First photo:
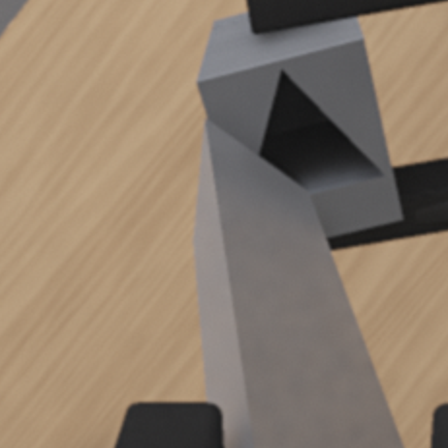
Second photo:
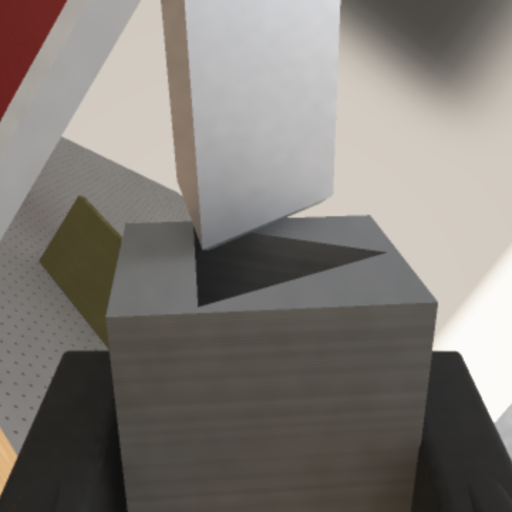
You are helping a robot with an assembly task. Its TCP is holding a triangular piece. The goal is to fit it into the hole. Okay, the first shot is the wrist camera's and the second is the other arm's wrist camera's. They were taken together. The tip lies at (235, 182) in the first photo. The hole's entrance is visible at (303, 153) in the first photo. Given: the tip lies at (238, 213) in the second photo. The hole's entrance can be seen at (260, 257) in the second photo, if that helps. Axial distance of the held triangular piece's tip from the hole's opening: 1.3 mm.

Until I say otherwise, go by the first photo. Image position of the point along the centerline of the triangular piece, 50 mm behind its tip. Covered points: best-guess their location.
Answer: (264, 328)
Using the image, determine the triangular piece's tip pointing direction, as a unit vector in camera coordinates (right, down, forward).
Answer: [-0.14, -0.52, 0.84]
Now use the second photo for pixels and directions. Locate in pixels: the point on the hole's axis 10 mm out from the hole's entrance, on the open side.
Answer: (260, 164)
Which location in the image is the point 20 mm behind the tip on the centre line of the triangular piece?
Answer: (230, 36)
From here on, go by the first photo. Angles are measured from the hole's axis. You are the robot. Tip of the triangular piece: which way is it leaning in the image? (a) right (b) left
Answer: b
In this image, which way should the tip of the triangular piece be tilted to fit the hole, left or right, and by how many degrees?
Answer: Right, 6 degrees
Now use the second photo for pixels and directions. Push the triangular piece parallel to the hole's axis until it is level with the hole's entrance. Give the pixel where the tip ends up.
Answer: (238, 223)
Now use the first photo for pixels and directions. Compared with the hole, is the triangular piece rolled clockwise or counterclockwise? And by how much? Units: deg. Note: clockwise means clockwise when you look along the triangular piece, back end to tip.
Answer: Counterclockwise, 7°
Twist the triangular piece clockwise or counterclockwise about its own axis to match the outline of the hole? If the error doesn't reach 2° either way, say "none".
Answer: Clockwise
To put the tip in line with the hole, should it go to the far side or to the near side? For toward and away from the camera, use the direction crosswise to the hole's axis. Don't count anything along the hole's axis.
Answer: Near side
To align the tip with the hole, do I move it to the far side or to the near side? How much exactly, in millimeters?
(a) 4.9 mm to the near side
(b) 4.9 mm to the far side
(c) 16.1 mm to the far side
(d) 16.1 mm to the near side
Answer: a
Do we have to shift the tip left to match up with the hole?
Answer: No
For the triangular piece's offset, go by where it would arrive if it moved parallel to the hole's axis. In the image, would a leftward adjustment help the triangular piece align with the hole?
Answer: No
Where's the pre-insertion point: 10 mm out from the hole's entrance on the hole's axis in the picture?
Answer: (305, 174)
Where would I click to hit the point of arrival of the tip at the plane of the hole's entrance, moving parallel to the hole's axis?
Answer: (235, 180)
